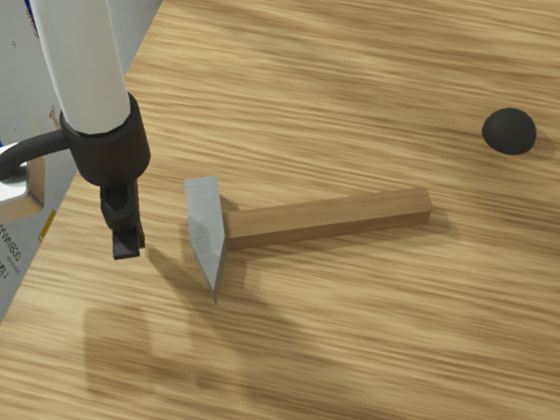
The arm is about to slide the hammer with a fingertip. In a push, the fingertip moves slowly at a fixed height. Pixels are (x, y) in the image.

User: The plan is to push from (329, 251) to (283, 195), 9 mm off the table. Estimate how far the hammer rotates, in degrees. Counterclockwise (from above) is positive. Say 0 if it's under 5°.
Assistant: 34
